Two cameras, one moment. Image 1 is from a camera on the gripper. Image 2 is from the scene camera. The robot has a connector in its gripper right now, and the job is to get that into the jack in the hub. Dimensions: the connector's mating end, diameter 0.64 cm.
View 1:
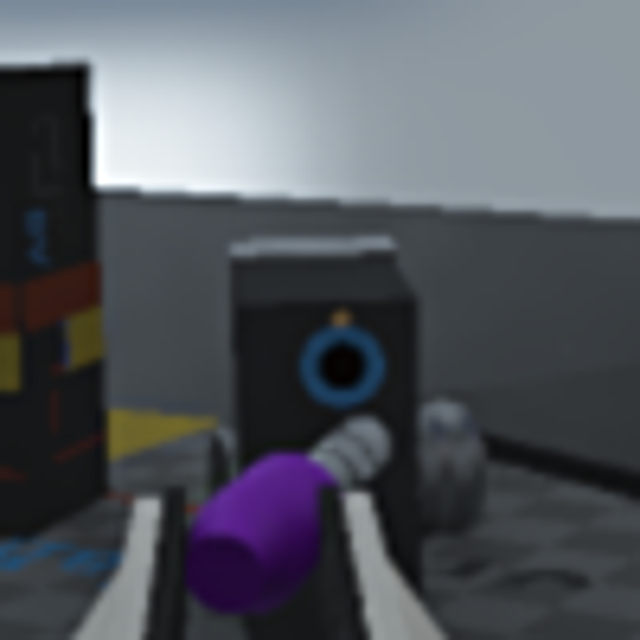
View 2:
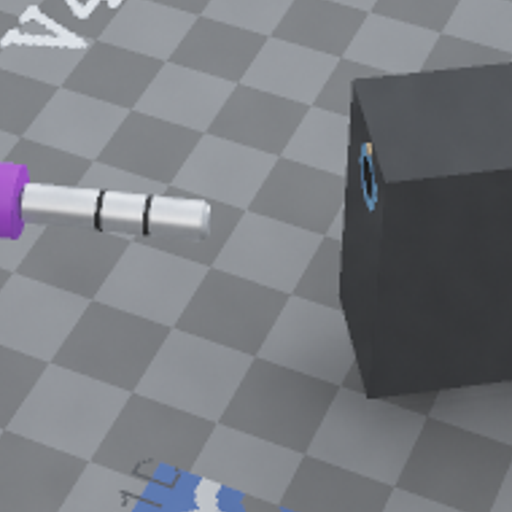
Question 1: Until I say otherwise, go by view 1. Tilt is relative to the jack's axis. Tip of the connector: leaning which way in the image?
Right

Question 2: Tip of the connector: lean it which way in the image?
Left

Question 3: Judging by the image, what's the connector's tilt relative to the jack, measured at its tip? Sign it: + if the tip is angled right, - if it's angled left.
18.0°

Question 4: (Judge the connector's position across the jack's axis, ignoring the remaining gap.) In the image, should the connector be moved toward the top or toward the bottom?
Top

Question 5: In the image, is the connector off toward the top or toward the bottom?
Bottom

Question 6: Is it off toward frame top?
No

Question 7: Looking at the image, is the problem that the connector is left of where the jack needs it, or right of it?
It's right of it.
